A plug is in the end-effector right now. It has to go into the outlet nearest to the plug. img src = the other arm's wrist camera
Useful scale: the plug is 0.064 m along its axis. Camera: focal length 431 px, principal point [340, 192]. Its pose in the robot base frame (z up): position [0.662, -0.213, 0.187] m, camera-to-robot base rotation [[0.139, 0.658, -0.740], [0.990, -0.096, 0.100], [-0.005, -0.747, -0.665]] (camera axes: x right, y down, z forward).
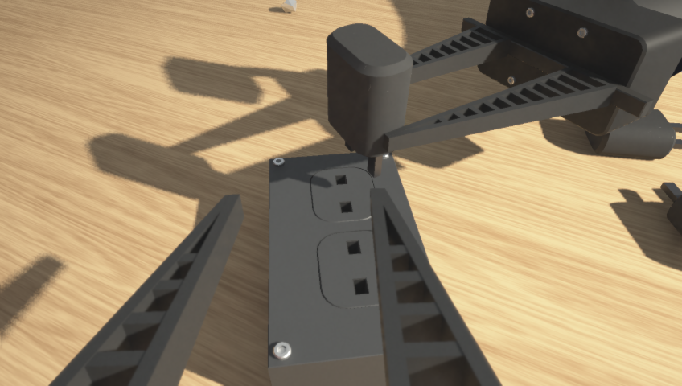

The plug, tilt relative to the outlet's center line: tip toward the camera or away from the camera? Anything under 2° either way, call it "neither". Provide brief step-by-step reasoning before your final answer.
Tip at [362, 160]
50 mm back along its center line: [366, 74]
If it were straight, that would be at [365, 69]
The difference has a component of 4.9 px toward the camera
At about 1.05 px/mm, that's 4.9 / 1.05 = 4.7 mm
Its back end leans asin(4.7 / 50) = 5° that way, so its tip points away from the camera
Final answer: Away

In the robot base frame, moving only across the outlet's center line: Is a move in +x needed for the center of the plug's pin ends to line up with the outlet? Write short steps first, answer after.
Move right ≈ -9.5 mm, along [0.17, 0.99, 0.00]
Move away from the camera ≈ -5.9 mm, along [-0.99, 0.17, 0.00]
x: -9.5 × 0.17 + -5.9 × -0.99 = 4.2 mm
Final answer: Yes

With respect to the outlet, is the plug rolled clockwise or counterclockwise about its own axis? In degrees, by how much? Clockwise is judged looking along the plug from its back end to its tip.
Counterclockwise, 23°

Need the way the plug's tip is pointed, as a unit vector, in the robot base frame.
[-0.09, 0.00, -1.00]

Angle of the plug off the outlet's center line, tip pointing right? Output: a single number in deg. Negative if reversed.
-1

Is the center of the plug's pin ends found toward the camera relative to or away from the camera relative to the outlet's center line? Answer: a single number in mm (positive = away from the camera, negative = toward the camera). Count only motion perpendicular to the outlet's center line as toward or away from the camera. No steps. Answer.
5.9

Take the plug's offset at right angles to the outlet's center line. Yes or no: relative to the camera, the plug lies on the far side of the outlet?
Yes

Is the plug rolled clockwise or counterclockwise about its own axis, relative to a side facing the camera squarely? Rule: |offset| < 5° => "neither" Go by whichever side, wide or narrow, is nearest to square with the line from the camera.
Counterclockwise

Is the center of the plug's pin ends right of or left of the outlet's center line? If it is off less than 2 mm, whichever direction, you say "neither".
Right

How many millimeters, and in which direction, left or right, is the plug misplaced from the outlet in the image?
9.5 mm, right
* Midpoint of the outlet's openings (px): [343, 192]
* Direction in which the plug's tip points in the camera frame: [0.00, 0.68, 0.73]
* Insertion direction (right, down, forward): [0.01, 0.75, 0.66]
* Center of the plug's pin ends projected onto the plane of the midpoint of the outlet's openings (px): [361, 185]
